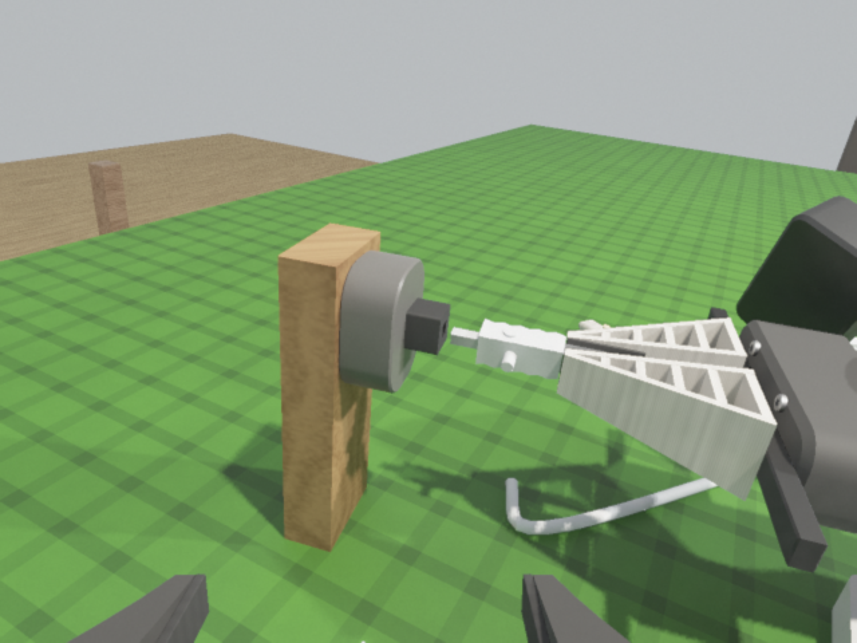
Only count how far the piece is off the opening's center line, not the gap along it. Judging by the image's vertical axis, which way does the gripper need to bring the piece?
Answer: Up
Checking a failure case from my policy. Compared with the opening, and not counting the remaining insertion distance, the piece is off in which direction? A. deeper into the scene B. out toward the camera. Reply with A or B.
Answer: A
